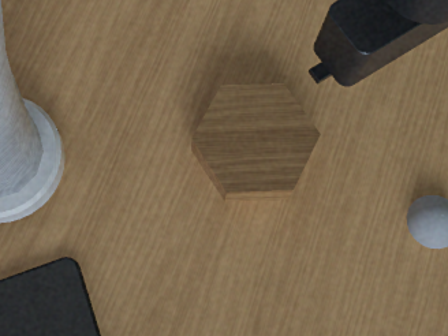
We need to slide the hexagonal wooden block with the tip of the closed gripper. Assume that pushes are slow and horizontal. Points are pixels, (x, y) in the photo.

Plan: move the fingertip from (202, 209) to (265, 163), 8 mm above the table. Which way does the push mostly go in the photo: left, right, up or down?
right

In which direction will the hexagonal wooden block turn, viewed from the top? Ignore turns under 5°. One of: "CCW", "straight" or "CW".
CCW
